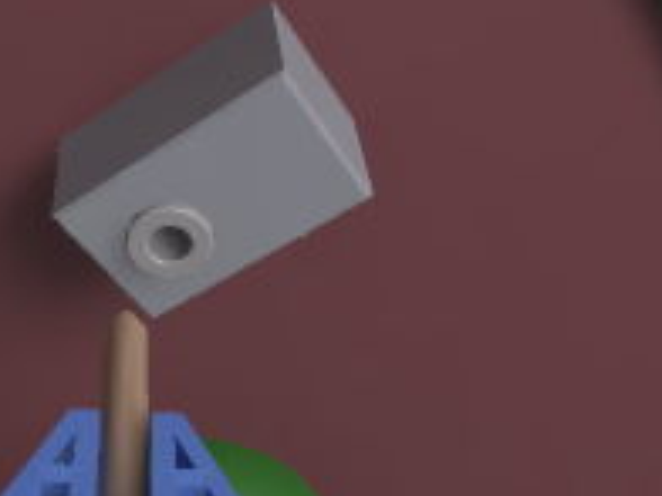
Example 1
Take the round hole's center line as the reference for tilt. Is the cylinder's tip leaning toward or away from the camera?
It's leaning away from the camera.

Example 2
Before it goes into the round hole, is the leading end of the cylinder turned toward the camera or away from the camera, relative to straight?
away

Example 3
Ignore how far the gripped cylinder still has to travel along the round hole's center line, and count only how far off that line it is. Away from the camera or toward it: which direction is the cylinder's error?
Toward the camera.

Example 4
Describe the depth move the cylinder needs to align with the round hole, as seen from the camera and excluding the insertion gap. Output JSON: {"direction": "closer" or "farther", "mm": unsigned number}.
{"direction": "farther", "mm": 3.9}

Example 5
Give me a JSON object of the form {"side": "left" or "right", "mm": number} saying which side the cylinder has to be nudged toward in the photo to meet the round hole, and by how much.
{"side": "right", "mm": 6.1}

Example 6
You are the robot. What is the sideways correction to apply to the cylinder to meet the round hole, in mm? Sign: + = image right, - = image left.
+6.1 mm
